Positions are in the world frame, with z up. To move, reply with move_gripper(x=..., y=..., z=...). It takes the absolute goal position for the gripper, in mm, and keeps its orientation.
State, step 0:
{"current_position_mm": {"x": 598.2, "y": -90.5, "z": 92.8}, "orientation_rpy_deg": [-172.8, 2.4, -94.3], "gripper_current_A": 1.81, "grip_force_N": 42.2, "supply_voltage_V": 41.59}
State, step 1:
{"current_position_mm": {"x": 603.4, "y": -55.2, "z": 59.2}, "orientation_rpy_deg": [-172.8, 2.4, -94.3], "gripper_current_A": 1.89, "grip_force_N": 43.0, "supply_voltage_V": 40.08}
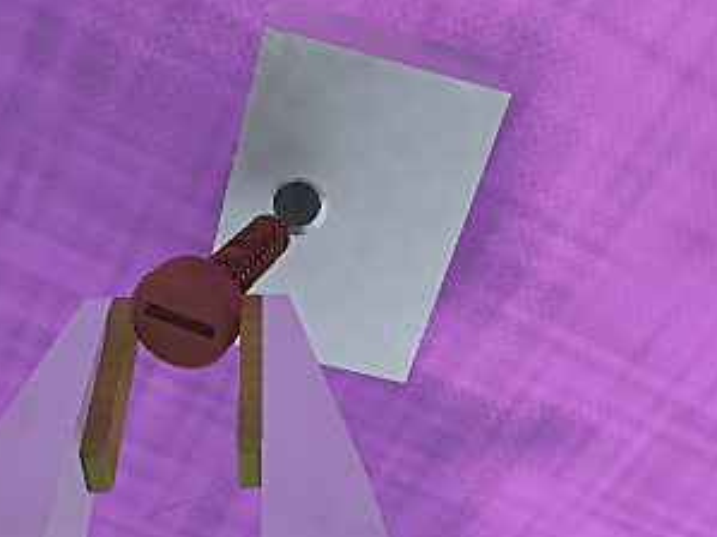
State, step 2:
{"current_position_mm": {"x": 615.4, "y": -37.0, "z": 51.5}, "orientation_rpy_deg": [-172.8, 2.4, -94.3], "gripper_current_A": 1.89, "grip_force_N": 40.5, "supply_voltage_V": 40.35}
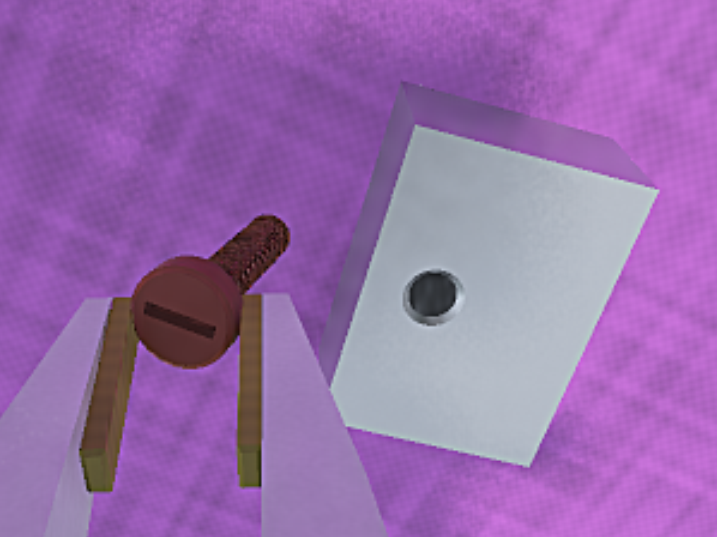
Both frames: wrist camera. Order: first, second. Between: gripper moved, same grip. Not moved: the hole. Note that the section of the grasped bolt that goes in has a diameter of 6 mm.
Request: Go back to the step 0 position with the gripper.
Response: move_gripper(x=598.2, y=-90.5, z=92.8)
